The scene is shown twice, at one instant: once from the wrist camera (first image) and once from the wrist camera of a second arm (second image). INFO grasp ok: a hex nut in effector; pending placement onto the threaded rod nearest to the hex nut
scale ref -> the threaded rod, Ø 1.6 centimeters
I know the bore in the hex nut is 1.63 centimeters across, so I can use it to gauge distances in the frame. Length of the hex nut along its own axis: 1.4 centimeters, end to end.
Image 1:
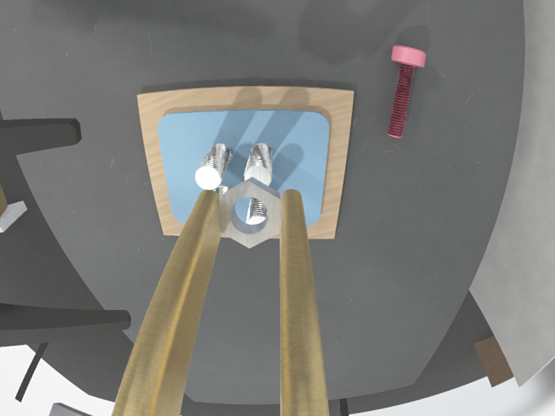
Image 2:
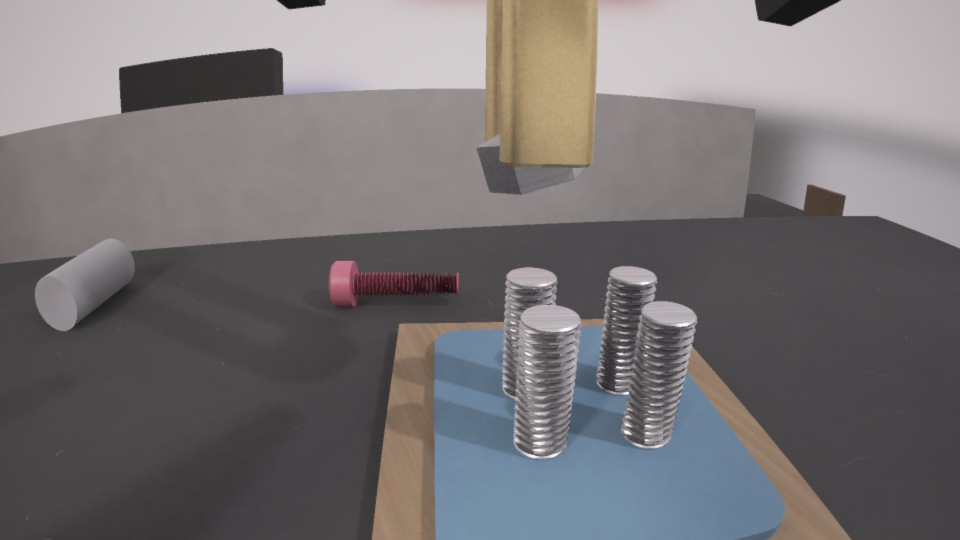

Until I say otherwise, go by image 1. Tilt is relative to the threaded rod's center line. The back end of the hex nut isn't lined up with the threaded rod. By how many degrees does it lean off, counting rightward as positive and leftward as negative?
-3°
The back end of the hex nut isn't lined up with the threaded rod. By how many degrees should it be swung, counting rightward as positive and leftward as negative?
+3°
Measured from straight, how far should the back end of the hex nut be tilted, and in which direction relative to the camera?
17°, away from the camera
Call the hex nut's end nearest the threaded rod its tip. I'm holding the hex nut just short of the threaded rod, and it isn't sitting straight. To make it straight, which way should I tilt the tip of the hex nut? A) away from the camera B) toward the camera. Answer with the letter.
B
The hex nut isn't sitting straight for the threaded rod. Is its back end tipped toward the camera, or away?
Toward
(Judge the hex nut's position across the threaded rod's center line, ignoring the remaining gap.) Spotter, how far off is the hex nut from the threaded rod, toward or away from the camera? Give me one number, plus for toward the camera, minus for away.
-0.9 mm
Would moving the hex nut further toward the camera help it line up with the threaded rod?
Yes
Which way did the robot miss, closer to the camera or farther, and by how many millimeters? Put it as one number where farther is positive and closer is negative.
+0.9 mm
